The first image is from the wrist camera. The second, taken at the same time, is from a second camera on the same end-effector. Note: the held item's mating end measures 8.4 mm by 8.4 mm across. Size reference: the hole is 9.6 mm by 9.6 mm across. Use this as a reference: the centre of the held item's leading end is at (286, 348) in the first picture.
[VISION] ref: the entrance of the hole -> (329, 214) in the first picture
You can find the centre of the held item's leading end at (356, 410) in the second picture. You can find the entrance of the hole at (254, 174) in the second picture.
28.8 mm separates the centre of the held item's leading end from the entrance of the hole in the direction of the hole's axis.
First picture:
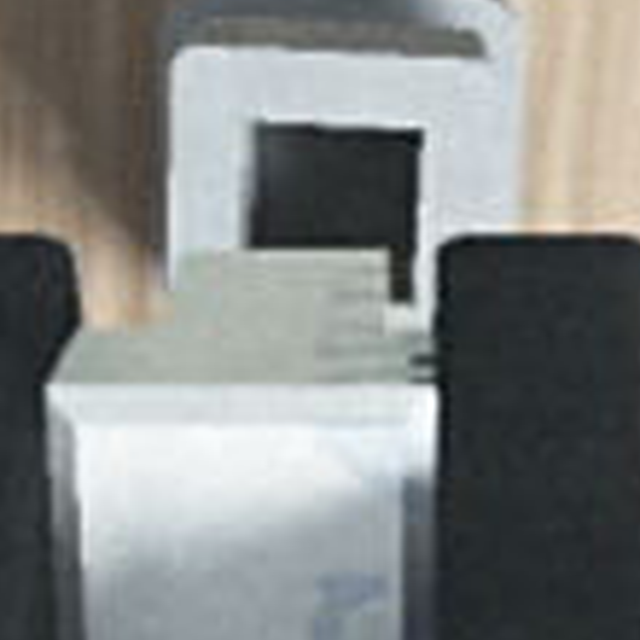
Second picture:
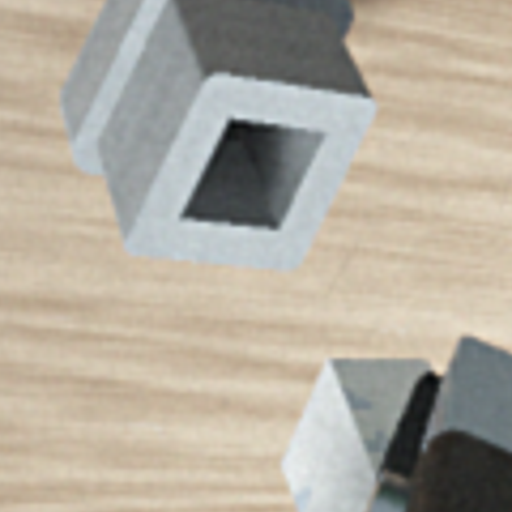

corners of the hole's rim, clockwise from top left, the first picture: (241, 119), (424, 128), (415, 307), (236, 298)
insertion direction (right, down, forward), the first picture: [0.00, -0.31, 0.95]
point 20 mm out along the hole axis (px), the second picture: (318, 337)
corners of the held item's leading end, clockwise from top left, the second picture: (328, 357), (429, 359), (384, 462), (281, 463)
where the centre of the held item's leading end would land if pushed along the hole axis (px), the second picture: (258, 164)
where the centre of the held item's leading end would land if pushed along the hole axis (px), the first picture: (311, 215)

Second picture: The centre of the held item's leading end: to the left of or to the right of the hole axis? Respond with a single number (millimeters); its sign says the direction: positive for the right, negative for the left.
+0.6

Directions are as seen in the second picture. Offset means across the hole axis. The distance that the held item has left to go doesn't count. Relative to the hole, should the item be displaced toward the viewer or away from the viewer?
Away from the viewer

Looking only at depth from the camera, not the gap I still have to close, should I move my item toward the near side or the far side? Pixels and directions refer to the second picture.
Toward the far side.

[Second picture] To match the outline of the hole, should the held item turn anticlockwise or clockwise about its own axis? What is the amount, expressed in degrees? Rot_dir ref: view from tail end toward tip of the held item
3 deg clockwise

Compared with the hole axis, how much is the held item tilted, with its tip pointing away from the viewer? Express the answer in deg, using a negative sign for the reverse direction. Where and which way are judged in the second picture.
0
